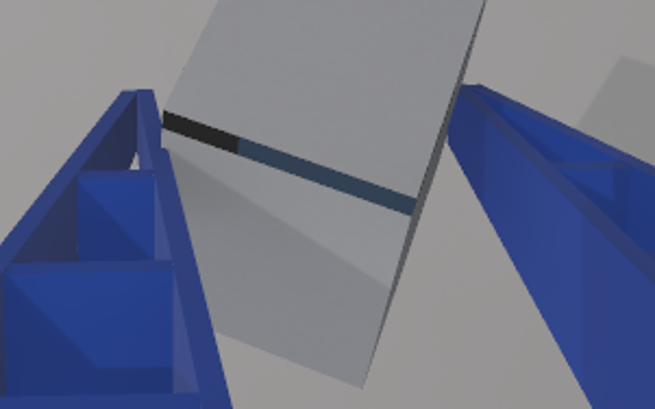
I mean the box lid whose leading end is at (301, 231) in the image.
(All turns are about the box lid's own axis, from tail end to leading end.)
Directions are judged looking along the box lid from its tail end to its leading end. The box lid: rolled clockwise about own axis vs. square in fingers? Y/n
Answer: Yes

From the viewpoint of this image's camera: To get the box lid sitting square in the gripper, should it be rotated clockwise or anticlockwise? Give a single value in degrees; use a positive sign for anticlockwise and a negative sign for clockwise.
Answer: 25
